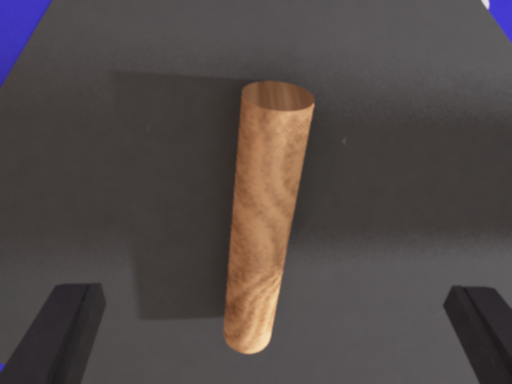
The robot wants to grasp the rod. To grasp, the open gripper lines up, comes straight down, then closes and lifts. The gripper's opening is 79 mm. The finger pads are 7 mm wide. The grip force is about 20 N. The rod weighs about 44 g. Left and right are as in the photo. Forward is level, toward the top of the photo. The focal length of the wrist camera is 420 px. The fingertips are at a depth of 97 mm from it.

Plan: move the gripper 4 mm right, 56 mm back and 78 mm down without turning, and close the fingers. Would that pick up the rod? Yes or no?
Yes
